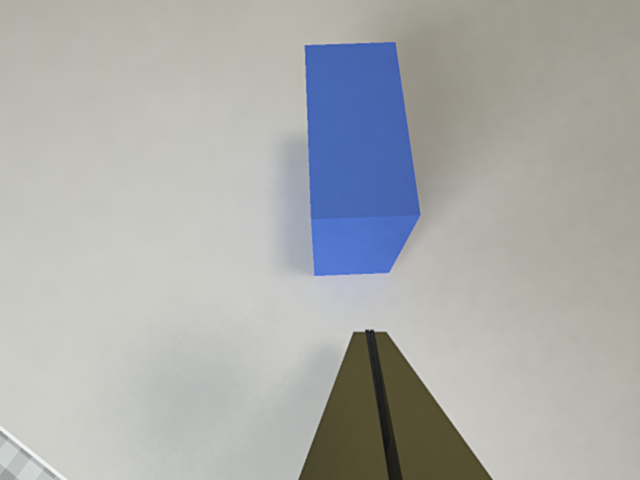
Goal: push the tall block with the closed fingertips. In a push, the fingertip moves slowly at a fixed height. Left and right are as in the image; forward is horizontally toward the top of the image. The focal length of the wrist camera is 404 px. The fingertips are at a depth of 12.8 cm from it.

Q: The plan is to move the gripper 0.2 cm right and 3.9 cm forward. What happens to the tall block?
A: It slides along with almost no turn.

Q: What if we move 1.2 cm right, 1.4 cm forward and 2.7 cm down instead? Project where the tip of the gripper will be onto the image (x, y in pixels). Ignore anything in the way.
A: [389, 317]

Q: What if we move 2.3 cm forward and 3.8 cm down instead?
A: [356, 301]
